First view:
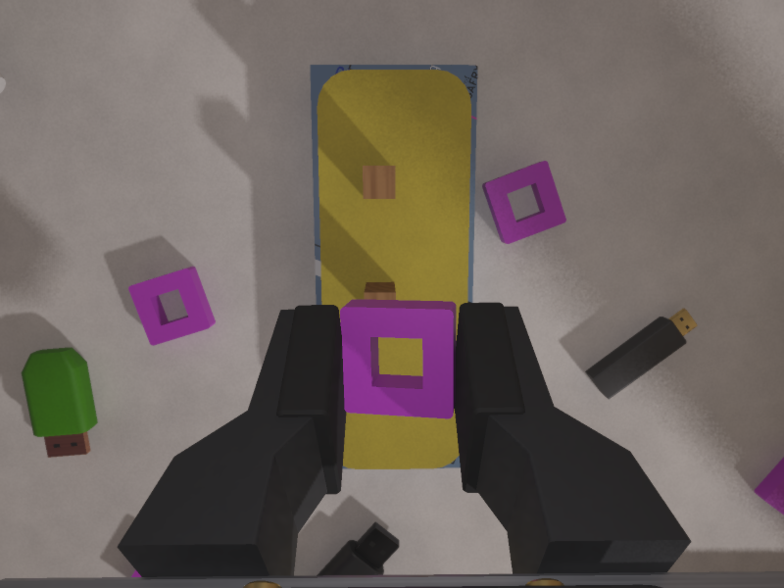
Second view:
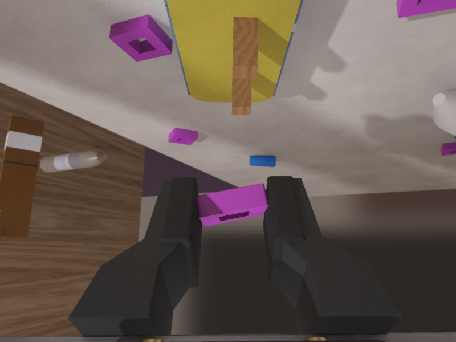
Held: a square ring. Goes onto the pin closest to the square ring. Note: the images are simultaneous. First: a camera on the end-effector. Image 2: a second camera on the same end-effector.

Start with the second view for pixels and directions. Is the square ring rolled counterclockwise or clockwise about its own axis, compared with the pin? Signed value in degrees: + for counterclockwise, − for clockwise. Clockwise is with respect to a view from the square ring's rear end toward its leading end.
1
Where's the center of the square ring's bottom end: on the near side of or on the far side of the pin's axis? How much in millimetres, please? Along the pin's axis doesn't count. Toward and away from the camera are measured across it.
0 mm
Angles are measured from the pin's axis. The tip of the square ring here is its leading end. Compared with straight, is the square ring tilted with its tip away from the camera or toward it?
It's tilted with its tip away from the camera.
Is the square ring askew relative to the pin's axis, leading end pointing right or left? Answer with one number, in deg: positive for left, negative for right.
12
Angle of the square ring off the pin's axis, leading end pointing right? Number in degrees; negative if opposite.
-12
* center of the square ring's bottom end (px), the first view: (402, 351)
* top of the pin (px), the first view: (380, 307)
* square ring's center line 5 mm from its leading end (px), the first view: (398, 359)
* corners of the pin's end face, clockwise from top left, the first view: (364, 292), (395, 292), (395, 323), (364, 323)
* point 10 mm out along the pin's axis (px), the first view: (379, 314)
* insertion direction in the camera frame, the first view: [-0.01, -0.16, 0.99]
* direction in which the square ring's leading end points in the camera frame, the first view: [0.19, -0.21, 0.96]
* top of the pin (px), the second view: (244, 72)
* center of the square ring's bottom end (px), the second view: (230, 196)
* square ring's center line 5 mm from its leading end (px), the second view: (233, 210)
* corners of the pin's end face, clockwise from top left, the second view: (233, 65), (258, 66), (255, 78), (232, 78)
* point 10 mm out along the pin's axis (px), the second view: (244, 96)
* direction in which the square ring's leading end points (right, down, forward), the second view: [-0.19, -0.94, 0.28]
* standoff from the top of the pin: 47 mm
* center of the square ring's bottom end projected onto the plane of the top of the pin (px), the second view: (231, 72)
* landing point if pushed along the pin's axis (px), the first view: (397, 308)
